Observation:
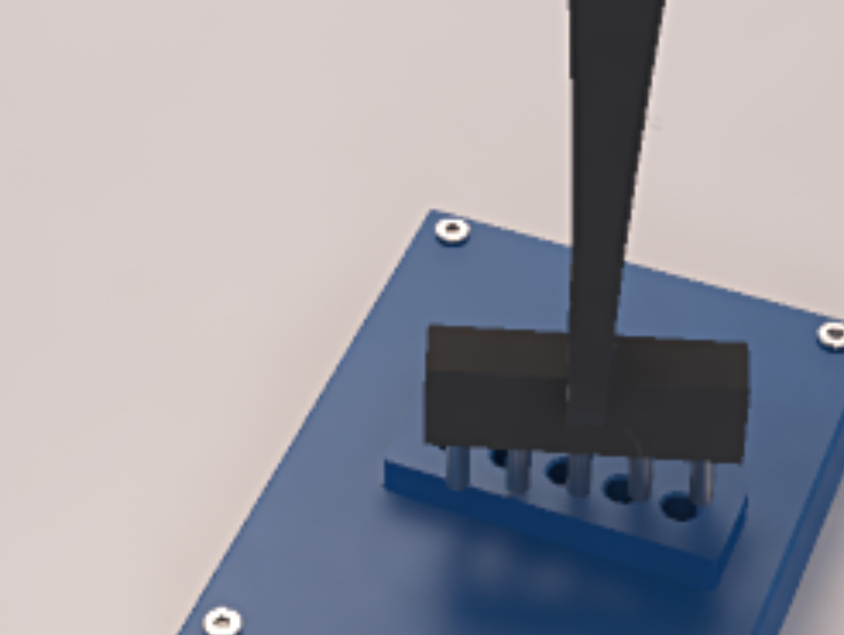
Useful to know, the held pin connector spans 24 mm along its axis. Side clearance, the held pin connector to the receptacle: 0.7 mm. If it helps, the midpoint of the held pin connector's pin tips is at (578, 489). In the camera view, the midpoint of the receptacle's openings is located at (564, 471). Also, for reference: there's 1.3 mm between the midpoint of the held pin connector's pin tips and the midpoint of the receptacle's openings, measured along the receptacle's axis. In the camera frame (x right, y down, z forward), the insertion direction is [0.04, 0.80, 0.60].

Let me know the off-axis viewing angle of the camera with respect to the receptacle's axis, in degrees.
45 degrees
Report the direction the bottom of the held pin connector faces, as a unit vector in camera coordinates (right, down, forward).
[0.04, 0.80, 0.60]
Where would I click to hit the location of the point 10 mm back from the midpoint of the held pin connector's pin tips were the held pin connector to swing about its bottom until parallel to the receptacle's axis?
(581, 435)
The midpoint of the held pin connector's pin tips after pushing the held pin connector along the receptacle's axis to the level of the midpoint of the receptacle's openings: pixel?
(578, 496)
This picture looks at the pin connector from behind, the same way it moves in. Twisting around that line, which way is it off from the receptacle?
Counterclockwise.
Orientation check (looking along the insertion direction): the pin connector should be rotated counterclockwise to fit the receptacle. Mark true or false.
False
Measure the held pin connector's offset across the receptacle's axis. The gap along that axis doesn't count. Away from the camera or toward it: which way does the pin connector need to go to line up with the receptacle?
away
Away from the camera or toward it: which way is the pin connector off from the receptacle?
toward
